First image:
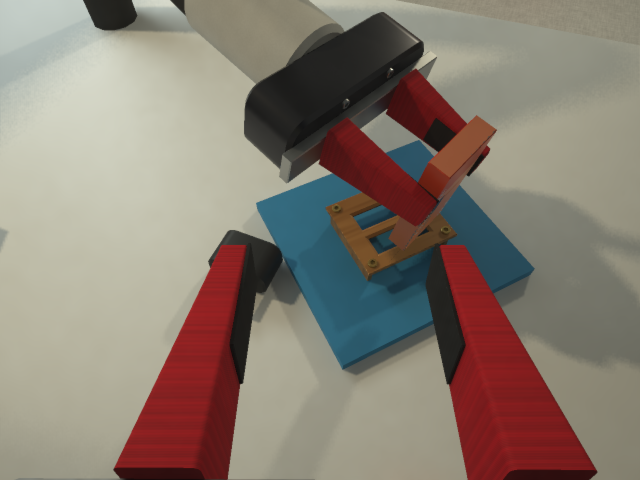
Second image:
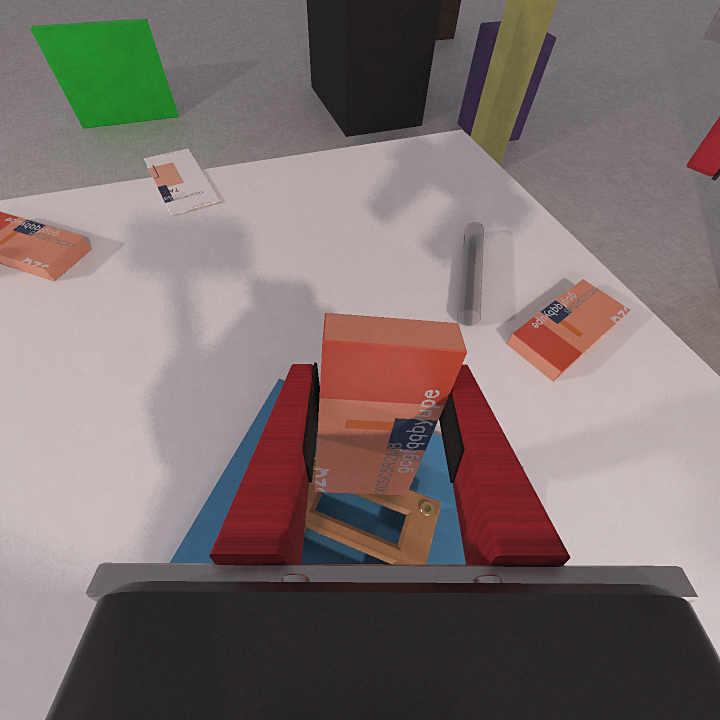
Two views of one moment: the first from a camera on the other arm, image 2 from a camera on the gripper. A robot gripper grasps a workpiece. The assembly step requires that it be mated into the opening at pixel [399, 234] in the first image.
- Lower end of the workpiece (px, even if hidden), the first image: (414, 225)
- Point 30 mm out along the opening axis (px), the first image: (405, 204)
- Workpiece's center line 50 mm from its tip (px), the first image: (441, 182)
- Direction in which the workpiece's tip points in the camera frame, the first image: [-0.07, 0.40, 0.91]
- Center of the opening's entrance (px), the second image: (360, 511)
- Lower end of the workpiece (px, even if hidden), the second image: (360, 480)
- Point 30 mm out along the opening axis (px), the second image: (364, 493)
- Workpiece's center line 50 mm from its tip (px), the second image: (377, 404)
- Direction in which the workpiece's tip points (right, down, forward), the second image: [-0.11, 0.70, 0.70]
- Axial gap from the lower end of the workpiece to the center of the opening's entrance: 16.6 mm
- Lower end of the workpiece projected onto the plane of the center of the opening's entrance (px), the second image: (359, 491)
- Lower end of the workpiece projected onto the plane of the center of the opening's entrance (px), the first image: (410, 240)
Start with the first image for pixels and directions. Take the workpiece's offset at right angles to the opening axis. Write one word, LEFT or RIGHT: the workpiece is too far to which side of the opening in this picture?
RIGHT
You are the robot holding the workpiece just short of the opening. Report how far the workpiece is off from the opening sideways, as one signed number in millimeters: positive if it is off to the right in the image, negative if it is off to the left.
+8.0 mm
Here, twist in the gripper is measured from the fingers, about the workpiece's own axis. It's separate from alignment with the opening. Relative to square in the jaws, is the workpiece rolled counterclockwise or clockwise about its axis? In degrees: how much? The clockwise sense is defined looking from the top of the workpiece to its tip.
Counterclockwise, 1°
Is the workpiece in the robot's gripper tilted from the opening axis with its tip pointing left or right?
Left
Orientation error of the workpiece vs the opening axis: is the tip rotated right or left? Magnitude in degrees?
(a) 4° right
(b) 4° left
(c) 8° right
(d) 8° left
d
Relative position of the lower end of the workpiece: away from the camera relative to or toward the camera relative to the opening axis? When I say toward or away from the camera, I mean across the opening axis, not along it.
Toward
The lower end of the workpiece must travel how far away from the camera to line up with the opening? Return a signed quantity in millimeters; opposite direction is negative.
3.0
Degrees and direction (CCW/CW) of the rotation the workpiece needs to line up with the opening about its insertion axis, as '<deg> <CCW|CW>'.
21 CW
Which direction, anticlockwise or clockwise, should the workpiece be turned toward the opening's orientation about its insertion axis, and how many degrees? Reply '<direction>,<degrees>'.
clockwise,21
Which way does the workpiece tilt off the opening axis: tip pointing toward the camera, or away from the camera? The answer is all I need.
Away
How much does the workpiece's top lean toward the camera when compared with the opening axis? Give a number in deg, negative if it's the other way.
8
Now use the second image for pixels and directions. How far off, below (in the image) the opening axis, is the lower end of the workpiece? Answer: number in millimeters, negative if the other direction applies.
-8.5
